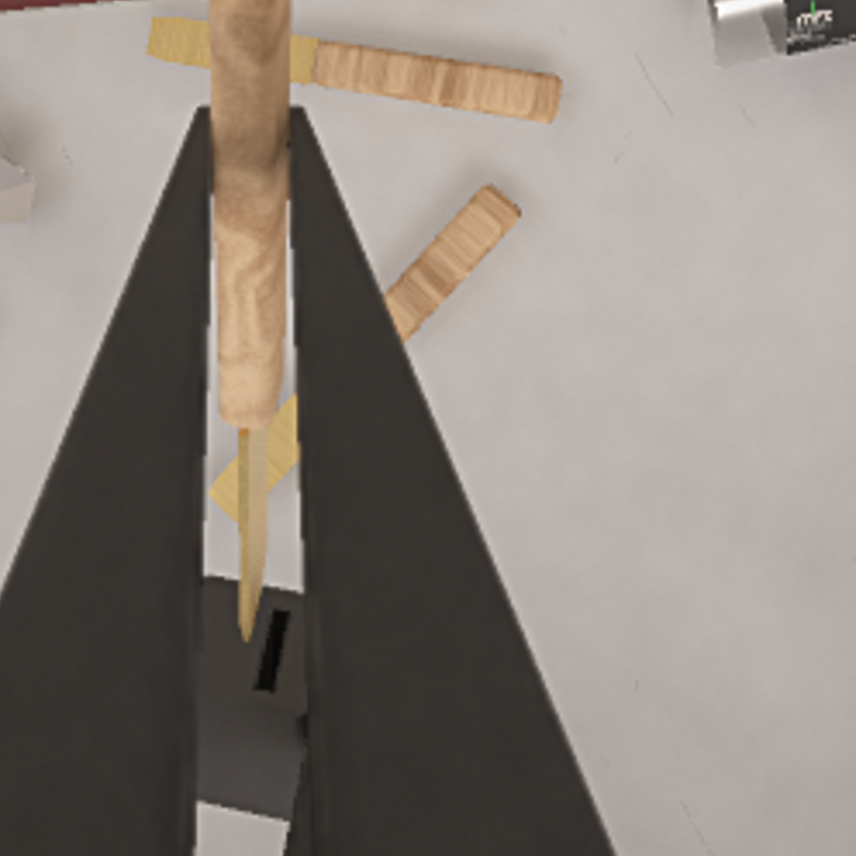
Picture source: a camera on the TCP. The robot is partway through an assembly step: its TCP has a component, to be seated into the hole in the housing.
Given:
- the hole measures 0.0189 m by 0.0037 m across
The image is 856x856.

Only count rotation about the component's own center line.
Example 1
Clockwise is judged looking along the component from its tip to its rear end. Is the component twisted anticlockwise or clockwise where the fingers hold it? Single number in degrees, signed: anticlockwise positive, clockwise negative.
12
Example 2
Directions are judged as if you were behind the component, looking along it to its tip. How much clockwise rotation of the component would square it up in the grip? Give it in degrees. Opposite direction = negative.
-12
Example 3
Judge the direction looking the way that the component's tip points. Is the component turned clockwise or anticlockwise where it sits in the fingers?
clockwise
